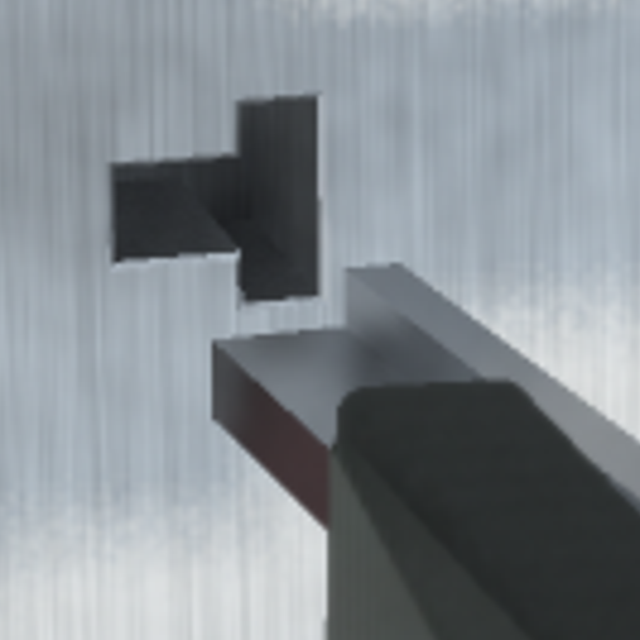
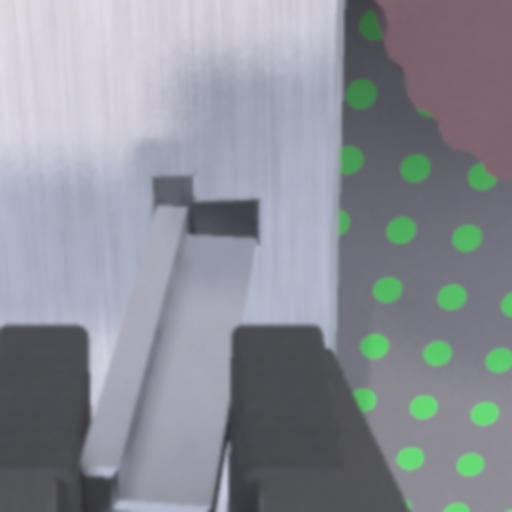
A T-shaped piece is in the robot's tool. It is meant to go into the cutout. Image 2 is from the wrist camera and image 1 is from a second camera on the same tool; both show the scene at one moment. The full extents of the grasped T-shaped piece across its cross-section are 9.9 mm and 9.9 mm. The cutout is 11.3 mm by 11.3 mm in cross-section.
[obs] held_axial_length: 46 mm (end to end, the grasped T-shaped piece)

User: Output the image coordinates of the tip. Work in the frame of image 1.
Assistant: (300, 364)
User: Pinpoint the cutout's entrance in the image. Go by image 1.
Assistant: (218, 208)
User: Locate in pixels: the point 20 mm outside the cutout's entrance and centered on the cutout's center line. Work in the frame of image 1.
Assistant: (349, 362)
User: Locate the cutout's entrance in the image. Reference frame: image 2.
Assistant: (206, 226)
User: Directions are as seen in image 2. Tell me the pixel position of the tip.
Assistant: (207, 251)
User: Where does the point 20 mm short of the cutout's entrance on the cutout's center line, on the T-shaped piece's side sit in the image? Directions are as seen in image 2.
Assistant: (210, 315)
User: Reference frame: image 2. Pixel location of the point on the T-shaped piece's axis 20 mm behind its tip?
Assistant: (184, 353)
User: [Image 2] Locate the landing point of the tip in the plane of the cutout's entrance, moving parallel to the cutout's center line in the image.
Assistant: (205, 198)
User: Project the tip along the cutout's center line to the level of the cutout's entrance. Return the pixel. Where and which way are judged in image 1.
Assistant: (221, 266)
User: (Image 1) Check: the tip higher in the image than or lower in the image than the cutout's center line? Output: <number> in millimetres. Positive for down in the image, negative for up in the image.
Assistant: 3.3
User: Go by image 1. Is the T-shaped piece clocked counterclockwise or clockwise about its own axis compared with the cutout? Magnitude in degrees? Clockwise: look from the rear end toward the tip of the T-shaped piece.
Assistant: 2° clockwise
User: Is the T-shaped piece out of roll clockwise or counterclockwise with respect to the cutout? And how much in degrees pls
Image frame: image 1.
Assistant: 2° clockwise
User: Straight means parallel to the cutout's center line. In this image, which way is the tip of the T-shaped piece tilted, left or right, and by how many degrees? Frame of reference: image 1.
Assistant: Left, 7 degrees
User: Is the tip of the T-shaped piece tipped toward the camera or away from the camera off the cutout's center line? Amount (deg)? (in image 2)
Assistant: 0°
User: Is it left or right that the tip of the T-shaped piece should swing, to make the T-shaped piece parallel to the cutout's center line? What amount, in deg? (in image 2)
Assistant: 7° left
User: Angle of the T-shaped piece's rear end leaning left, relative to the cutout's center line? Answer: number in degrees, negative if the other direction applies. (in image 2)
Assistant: 7
